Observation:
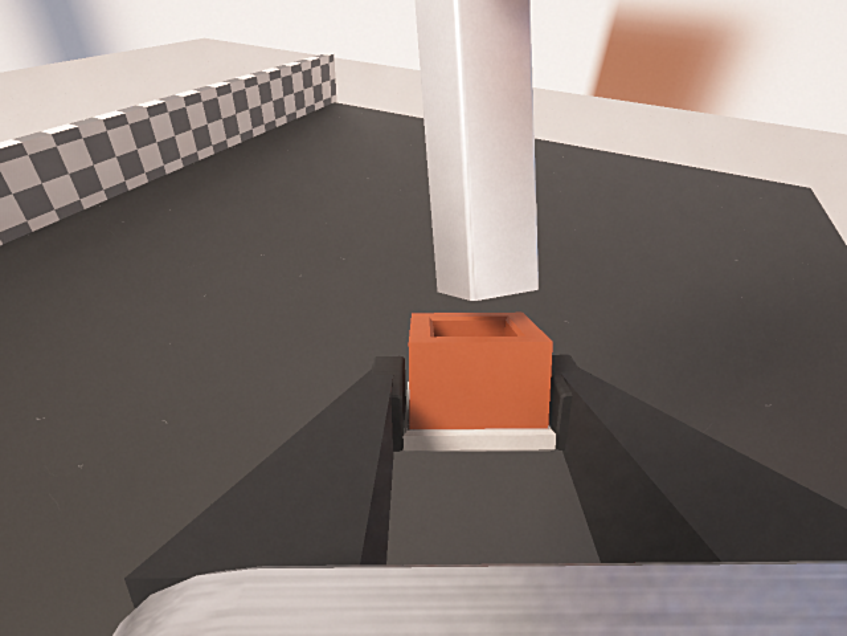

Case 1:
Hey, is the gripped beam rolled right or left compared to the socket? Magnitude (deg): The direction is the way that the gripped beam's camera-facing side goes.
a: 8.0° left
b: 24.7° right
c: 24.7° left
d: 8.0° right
b

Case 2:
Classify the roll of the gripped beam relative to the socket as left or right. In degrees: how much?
24.7° right

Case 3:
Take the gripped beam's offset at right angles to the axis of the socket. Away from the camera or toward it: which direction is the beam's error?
Away from the camera.

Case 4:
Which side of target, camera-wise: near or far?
Far.

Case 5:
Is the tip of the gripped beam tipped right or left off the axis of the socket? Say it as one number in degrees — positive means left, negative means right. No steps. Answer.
-4.3
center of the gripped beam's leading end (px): (486, 290)
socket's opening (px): (472, 325)
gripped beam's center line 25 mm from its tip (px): (480, 192)
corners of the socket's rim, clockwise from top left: (432, 317), (505, 316), (520, 335), (434, 335)
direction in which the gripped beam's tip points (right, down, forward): [0.08, 0.97, 0.22]
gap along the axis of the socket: 8.5 mm
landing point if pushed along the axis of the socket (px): (485, 321)
